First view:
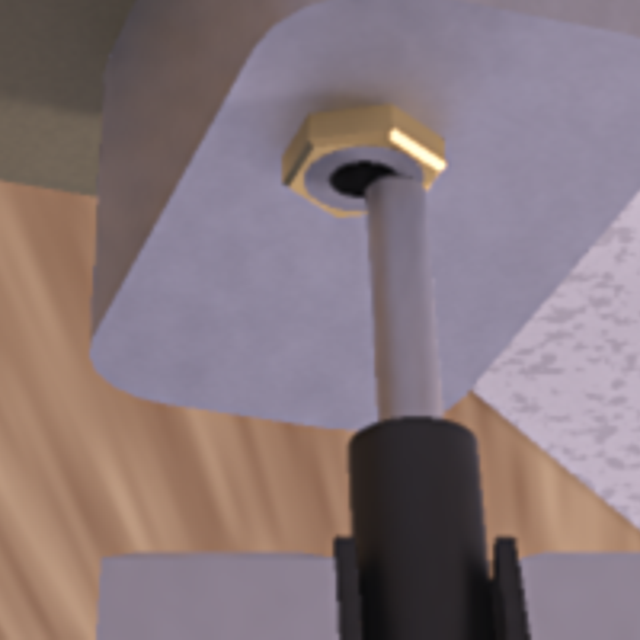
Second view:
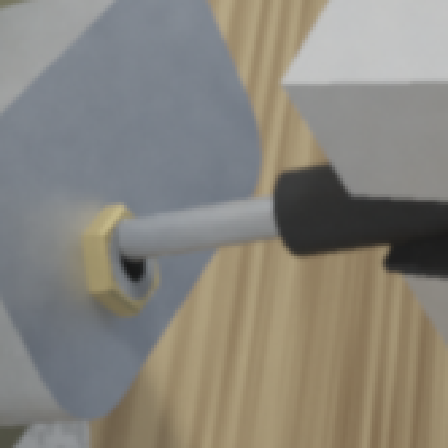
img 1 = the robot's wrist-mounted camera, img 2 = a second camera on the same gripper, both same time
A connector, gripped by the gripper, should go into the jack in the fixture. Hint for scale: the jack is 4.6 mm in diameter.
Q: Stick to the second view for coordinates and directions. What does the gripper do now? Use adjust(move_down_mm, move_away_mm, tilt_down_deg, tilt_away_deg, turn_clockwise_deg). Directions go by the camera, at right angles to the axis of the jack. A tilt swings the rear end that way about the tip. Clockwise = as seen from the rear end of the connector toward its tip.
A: adjust(1.8, 1.1, 0, 0, 0)
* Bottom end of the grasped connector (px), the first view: (395, 185)
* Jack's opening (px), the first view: (363, 179)
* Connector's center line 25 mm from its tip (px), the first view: (420, 563)
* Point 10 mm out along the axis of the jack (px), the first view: (370, 318)
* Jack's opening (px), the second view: (132, 259)
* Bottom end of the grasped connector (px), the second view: (124, 241)
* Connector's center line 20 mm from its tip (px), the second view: (314, 210)
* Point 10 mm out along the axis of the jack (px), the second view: (222, 245)
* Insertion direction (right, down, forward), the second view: [-0.77, 0.18, 0.61]
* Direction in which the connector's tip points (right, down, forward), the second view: [-0.77, 0.17, 0.62]
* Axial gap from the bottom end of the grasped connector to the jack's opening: 0.2 mm
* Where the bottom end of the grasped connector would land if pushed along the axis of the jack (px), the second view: (123, 241)
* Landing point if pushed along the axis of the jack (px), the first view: (394, 183)

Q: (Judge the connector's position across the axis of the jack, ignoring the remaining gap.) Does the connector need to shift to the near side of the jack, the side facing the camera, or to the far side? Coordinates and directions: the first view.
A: near

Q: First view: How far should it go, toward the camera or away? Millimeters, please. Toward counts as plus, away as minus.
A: +0.7 mm
